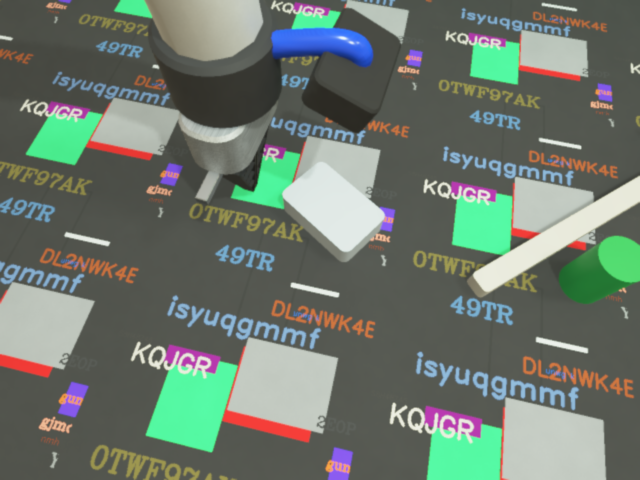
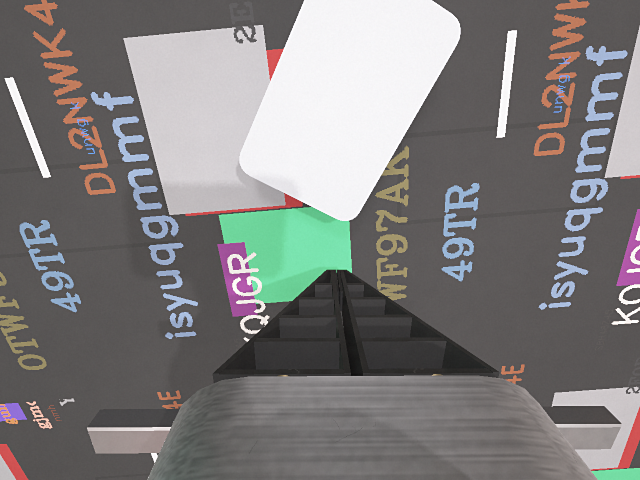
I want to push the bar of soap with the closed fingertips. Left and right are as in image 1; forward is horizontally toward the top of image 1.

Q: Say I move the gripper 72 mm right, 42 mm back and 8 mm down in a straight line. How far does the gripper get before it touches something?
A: About 27 mm
